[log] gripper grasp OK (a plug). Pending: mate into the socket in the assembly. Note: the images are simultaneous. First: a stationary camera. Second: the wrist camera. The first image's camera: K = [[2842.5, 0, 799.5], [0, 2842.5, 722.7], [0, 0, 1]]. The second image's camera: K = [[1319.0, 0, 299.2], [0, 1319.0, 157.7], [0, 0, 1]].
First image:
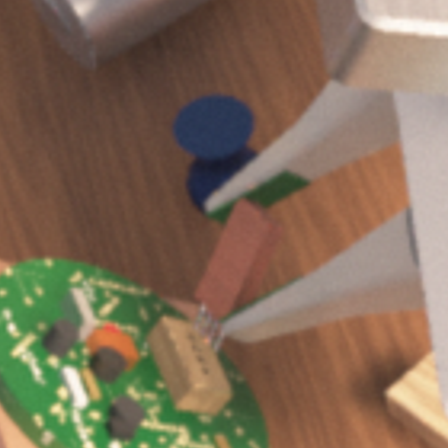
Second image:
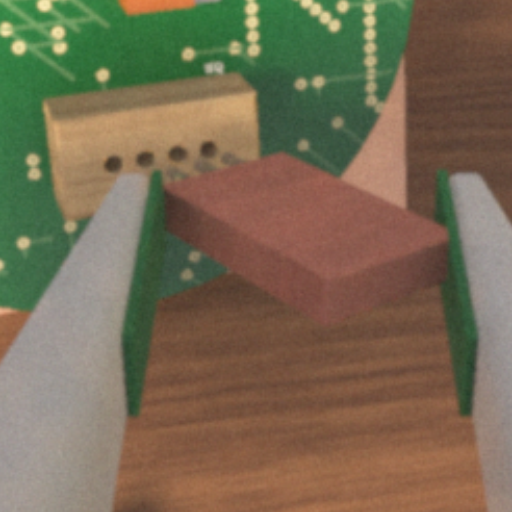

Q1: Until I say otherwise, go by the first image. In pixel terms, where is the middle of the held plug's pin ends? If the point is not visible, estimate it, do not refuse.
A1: (204, 339)
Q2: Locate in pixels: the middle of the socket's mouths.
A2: (198, 354)
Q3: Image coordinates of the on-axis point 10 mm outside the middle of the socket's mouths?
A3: (221, 325)
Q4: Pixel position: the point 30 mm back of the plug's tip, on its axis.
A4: (255, 226)
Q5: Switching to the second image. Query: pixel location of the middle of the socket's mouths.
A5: (162, 157)
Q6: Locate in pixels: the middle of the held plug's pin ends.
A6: (184, 168)
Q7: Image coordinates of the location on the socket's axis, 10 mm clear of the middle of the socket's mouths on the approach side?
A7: (183, 191)
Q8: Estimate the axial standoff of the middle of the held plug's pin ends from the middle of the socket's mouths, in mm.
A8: 3.5 mm
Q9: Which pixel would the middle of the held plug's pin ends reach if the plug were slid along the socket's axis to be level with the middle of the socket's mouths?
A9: (177, 157)
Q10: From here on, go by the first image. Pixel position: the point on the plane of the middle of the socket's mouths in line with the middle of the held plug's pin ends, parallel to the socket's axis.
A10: (197, 349)
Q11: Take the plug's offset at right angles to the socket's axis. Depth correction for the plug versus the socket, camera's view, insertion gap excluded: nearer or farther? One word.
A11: nearer
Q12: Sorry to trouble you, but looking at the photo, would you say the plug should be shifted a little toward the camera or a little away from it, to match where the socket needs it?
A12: toward
